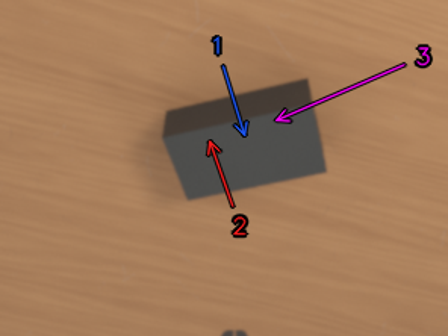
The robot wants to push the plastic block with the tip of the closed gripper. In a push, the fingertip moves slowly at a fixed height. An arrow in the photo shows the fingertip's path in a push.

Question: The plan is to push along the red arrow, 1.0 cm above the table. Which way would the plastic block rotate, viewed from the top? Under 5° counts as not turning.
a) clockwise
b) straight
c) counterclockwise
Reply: a
